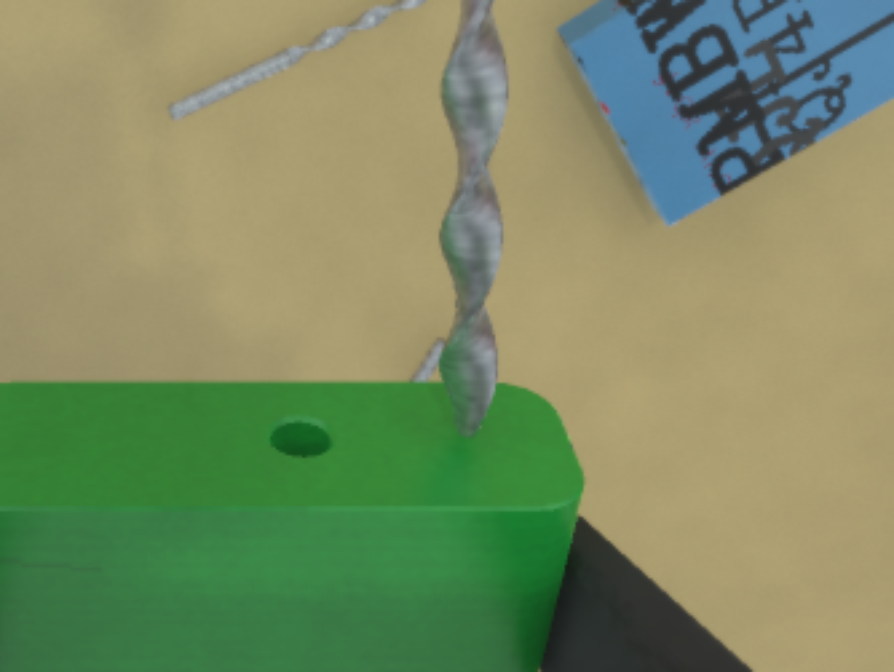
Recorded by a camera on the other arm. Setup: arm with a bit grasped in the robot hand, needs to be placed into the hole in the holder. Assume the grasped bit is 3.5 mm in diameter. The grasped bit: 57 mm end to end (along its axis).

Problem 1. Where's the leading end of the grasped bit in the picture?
(466, 420)
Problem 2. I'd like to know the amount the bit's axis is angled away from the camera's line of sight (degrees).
53
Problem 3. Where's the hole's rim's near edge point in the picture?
(297, 453)
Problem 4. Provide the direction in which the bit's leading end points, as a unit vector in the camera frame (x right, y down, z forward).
[0.12, 0.80, 0.59]
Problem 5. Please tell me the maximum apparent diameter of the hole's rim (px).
60
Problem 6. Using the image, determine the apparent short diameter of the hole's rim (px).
36
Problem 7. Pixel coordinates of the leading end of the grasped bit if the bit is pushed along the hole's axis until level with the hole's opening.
(464, 436)
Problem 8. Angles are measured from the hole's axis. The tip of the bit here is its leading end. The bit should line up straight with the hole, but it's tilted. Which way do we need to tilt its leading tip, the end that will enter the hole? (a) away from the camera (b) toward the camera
b
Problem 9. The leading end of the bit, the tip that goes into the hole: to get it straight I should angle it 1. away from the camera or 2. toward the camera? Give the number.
2
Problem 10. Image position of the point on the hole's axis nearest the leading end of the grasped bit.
(302, 420)
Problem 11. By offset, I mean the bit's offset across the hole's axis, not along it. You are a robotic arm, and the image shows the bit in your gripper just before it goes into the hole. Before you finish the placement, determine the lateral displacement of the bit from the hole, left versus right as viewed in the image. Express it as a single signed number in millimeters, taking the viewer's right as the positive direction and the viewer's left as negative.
+10 mm
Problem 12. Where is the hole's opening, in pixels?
(301, 435)
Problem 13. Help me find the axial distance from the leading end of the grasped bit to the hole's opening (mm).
1
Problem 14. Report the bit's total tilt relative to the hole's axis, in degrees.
7
